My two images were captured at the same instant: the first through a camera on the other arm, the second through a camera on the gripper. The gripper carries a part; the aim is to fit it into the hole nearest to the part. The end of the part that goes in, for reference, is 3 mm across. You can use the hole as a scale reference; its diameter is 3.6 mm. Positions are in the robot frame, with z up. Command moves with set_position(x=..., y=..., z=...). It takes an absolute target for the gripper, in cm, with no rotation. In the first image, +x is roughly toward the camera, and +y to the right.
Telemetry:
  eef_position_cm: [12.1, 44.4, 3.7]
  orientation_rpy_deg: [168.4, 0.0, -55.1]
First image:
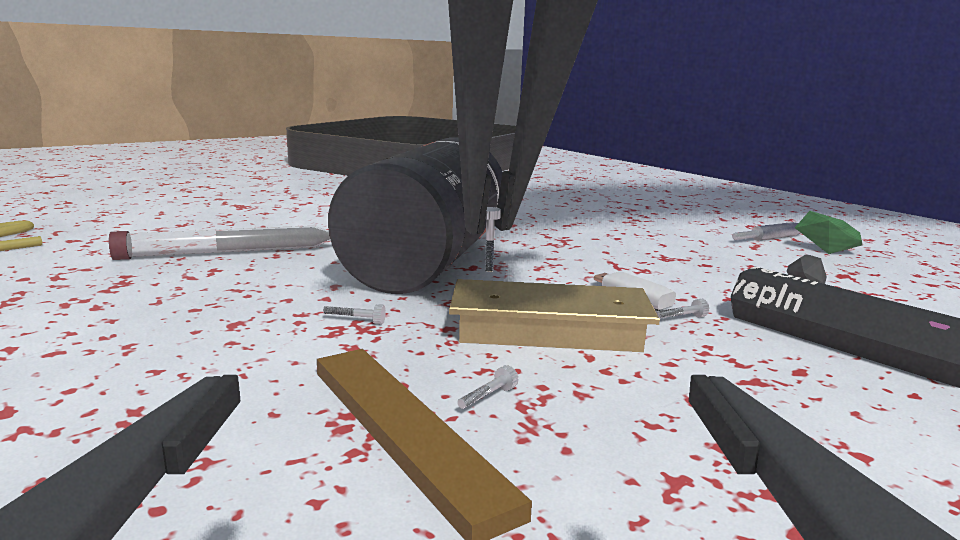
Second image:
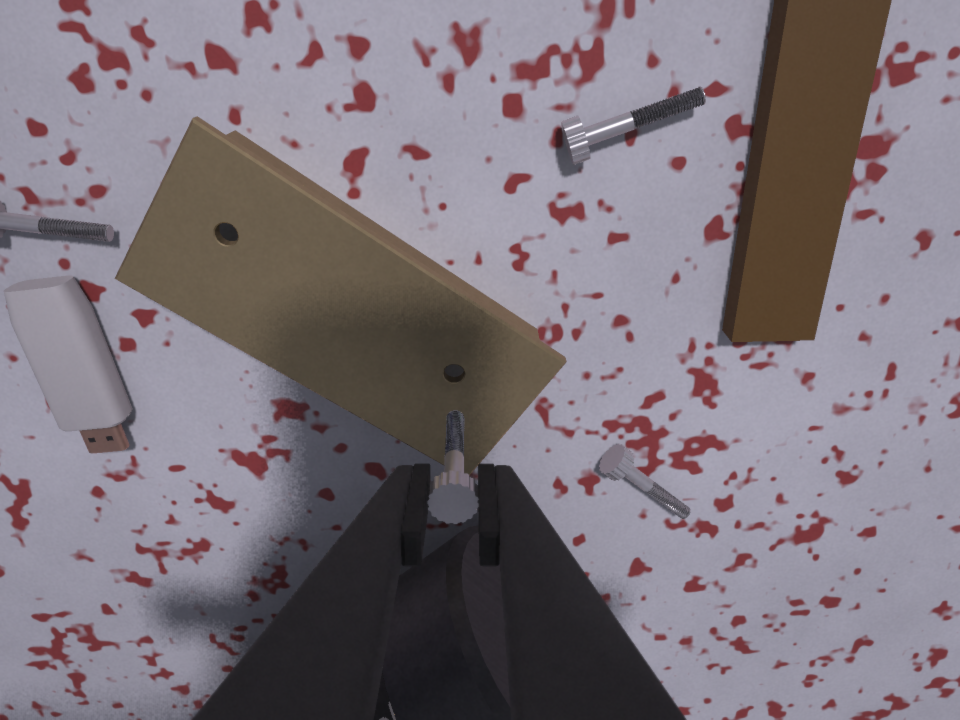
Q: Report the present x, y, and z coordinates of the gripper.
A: [12.1, 44.4, 3.7]
